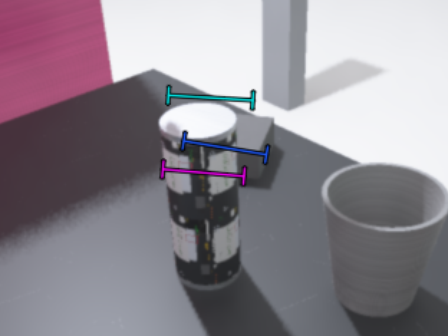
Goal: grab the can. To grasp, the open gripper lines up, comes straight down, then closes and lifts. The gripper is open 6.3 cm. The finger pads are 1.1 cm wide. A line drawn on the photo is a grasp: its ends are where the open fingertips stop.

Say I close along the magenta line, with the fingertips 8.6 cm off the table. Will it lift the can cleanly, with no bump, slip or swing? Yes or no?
Yes
